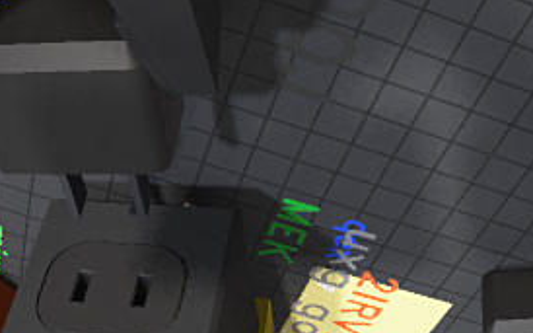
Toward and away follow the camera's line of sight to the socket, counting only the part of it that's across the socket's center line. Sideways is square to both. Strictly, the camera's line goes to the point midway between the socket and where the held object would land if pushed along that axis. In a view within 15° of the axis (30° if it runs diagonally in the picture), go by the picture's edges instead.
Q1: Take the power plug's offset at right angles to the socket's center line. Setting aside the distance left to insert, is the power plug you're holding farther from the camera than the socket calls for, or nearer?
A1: Farther
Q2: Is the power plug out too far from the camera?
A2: Yes
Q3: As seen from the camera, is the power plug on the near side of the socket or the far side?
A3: far
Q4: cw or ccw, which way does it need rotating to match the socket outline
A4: cw
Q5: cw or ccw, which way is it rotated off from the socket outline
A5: ccw
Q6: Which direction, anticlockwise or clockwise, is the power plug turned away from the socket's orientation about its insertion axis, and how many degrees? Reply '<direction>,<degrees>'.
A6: anticlockwise,3
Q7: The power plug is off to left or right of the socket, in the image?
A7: Right
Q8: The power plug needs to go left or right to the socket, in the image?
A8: Left
